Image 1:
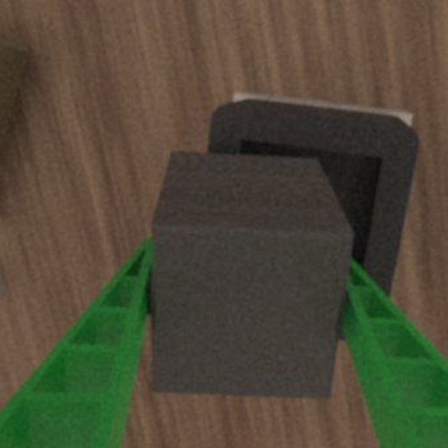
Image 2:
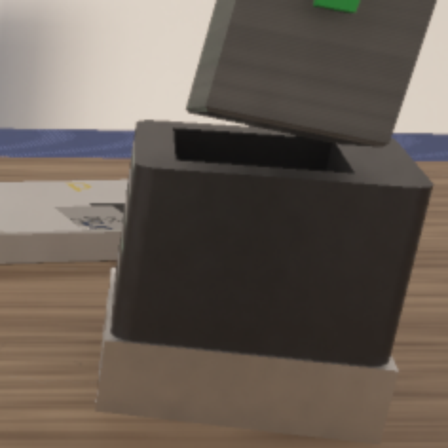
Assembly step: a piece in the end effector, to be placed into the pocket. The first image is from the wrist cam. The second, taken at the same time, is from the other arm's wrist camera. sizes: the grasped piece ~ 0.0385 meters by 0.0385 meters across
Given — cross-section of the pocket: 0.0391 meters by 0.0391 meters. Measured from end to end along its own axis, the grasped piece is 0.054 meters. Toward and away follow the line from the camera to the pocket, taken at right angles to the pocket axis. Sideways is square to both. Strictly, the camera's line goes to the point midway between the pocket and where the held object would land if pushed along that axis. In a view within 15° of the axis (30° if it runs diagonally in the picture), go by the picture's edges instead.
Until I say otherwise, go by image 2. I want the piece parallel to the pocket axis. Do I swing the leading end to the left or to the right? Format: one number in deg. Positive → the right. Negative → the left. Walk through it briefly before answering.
Leading end at (278, 129)
20 mm back along its center line: (306, 37)
If it were straight, that would be at (296, 36)
The difference has a component of 10.6 px to the right
At about 4.81 px/mm, that's 10.6 / 4.81 = 2.2 mm
Its back end leans asin(2.2 / 20) = 6° that way, so its leading end points to the left
Final answer: 6

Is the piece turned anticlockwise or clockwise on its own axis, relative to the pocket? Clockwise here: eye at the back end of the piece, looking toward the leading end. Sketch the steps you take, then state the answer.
Across its leading end, its midline runs from (197, 112) to (360, 145)
Matched to the pocket, that would run from (197, 112) to (361, 146)
So it's rolled about 2° anticlockwise
Final answer: Anticlockwise

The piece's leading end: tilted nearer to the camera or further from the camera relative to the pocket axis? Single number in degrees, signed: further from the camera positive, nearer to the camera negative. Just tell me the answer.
-12

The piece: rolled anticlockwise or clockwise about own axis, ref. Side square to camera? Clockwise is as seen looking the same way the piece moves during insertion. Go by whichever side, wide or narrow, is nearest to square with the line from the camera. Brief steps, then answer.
Across its leading end, its midline runs from (197, 112) to (360, 145)
Square to the camera, that would run from (197, 112) to (363, 145)
So it's rolled about 10° anticlockwise
Final answer: Anticlockwise

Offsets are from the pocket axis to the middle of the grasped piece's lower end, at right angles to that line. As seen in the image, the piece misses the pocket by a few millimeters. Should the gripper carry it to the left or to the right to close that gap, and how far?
To the left, 3.8 mm

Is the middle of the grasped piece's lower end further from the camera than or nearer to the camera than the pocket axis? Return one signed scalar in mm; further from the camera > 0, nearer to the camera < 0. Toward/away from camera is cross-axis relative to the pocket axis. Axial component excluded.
-15.8

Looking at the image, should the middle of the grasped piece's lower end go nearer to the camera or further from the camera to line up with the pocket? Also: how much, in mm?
Further, 15.8 mm
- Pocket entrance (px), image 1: (301, 217)
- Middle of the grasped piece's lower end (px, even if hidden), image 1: (240, 221)
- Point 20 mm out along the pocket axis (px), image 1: (295, 233)
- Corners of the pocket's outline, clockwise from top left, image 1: (241, 139), (383, 157), (359, 292), (226, 271)
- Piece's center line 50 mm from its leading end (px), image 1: (246, 310)
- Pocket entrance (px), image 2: (257, 149)
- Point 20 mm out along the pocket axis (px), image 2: (273, 63)
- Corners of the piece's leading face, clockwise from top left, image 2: (188, 113), (208, 111), (382, 147), (341, 144)
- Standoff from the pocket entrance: 8.0 mm
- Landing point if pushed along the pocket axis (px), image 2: (271, 164)
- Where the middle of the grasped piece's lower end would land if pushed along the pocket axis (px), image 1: (244, 216)

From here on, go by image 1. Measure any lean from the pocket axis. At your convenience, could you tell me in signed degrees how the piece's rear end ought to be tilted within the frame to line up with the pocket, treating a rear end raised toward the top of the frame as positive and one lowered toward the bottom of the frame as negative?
+9°
